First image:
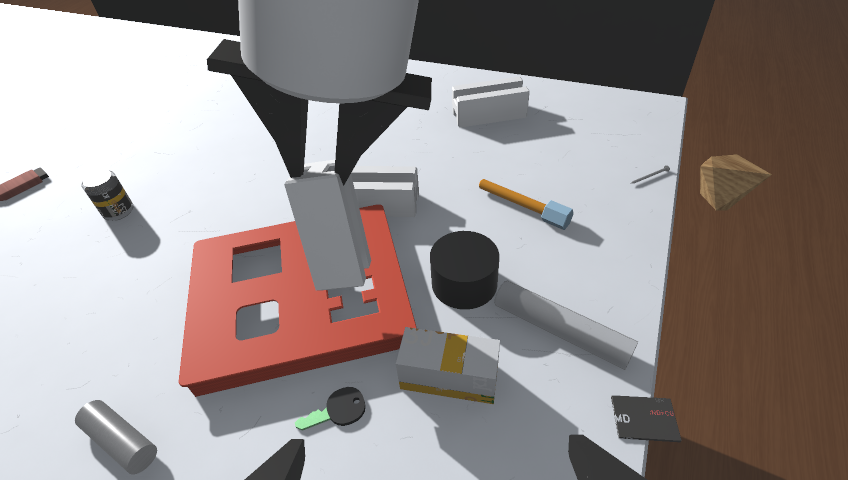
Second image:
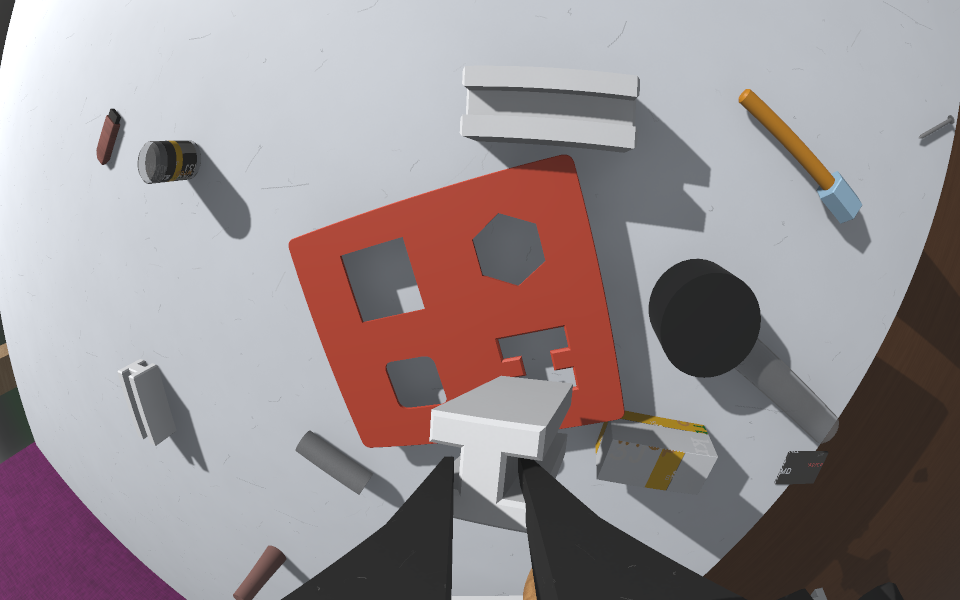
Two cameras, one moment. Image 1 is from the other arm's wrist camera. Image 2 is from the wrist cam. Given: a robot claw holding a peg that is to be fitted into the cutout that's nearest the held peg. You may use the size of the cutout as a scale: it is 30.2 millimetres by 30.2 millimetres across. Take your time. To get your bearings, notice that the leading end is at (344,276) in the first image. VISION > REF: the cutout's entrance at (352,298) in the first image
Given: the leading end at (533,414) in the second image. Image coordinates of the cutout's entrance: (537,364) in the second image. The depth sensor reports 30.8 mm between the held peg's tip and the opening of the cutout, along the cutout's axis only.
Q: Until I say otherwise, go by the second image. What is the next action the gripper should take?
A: Tilt the peg's back end 9° right and 18° away from the camera, pivoting on its leading end. Turn it 15° counterclockwise, as seen from its back end. Move the peg 2.2 mm left and 7.2 mm towards the camera. Then push it straight in.
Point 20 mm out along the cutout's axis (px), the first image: (347,278)
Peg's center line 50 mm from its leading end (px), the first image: (324,200)
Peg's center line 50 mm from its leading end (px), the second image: (500,453)
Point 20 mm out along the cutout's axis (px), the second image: (533,385)
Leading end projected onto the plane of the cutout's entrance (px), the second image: (539,379)
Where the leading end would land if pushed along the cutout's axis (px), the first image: (352,307)
